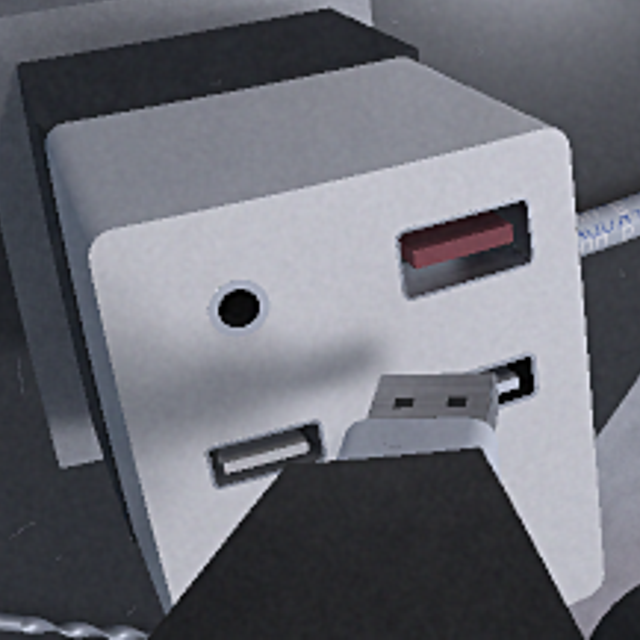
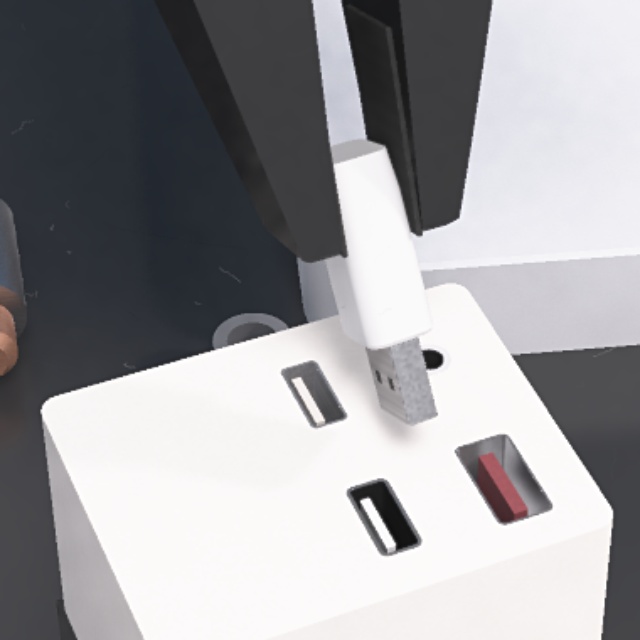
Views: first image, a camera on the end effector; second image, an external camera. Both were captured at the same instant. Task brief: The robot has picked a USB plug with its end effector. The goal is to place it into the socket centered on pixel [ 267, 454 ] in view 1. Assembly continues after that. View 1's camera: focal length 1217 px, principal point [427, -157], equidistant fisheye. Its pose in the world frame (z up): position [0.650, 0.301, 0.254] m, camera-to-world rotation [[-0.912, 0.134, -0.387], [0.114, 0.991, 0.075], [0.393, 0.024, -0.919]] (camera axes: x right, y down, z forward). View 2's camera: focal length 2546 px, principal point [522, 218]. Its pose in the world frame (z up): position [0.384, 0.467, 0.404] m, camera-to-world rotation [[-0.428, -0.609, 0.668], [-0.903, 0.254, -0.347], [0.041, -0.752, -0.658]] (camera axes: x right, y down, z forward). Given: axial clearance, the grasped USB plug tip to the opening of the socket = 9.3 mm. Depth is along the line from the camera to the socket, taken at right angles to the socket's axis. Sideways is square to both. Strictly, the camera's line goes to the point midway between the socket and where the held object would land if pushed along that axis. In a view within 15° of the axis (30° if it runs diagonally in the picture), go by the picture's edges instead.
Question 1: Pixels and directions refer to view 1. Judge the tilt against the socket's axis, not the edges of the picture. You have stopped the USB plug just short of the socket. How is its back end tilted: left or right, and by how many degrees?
Left, 29.5°
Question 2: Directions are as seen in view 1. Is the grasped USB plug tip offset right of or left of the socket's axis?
Right
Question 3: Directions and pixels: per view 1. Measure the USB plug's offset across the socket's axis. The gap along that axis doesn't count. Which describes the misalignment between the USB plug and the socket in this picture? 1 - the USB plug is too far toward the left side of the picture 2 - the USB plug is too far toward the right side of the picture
2
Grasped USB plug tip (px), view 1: [440, 390]
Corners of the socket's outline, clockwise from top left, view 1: [208, 450], [317, 421], [324, 457], [216, 487]
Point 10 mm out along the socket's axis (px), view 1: [295, 499]
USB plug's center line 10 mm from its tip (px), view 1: [426, 445]
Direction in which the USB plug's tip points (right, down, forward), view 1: [0.13, -0.13, 0.98]
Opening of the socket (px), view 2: [313, 394]
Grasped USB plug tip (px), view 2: [409, 413]
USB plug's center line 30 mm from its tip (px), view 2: [358, 209]
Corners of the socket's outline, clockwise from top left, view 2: [282, 371], [313, 361], [345, 417], [314, 427]
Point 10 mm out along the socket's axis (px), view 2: [313, 344]
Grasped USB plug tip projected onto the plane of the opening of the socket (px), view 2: [408, 459]
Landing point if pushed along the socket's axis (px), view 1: [406, 355]
